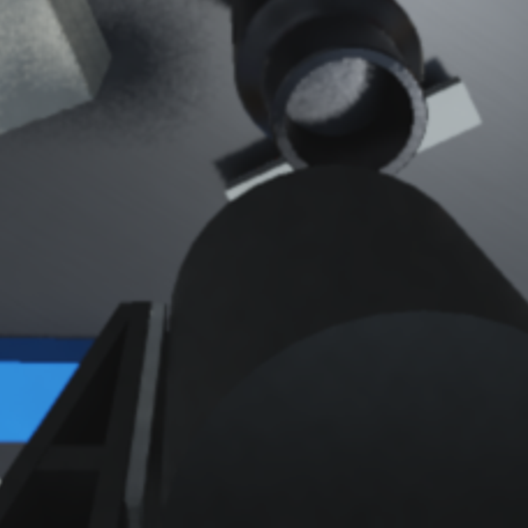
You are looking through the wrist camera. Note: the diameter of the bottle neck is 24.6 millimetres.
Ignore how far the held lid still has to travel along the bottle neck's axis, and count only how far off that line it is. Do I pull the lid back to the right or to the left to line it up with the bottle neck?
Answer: right

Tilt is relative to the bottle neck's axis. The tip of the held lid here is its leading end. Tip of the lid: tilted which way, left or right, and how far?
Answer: 5° to the left

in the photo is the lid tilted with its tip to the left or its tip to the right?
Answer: left

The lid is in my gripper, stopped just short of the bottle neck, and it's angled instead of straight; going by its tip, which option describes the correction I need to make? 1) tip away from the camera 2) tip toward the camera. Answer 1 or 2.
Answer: 2

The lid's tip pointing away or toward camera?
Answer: away

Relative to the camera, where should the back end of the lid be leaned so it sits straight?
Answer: Away from the camera
